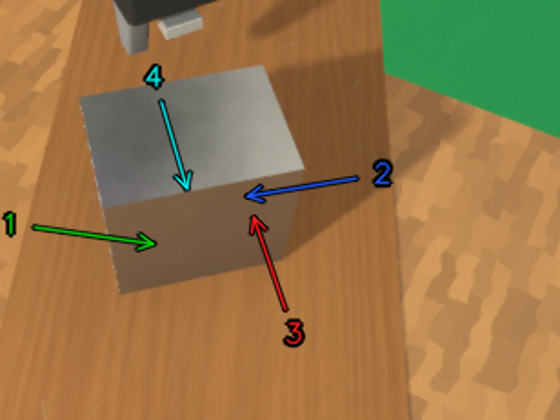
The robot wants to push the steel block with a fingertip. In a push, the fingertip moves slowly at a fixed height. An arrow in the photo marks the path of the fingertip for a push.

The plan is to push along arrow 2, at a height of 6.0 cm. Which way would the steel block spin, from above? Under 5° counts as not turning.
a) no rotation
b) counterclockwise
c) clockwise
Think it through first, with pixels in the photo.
The push goes from [356, 178] to [247, 196].
In the photo, it goes mostly left.
The center of mass is at [188, 184]. Projected to the push's height, it's at [188, 160].
The push's line passes below the center of mass.
Pushing left, below the center of mass, turns it clockwise.
Answer: c
